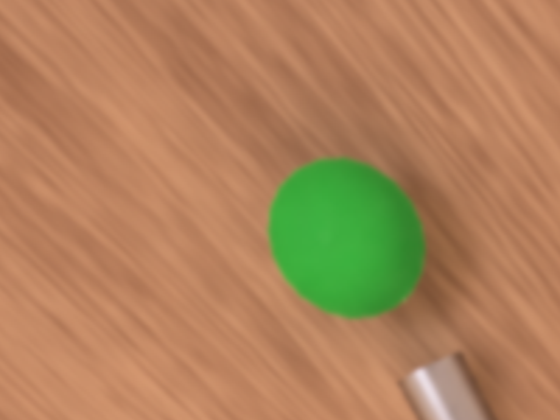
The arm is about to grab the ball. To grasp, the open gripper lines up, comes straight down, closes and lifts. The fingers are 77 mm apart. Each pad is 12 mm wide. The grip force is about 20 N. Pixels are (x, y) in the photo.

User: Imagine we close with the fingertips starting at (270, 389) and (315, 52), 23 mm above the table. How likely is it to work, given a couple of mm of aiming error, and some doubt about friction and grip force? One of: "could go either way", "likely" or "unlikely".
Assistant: could go either way
